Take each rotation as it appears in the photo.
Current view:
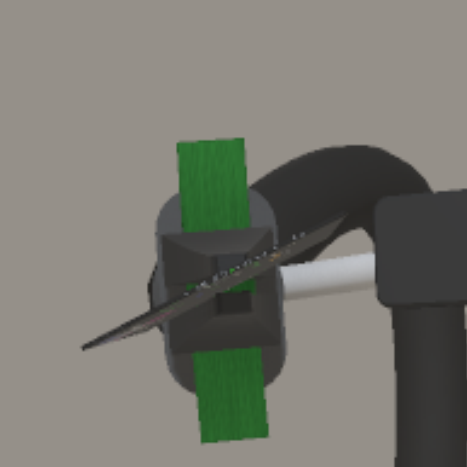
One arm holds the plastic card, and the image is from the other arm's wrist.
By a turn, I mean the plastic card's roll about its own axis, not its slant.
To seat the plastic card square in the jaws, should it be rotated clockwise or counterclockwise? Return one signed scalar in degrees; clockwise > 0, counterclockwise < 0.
22
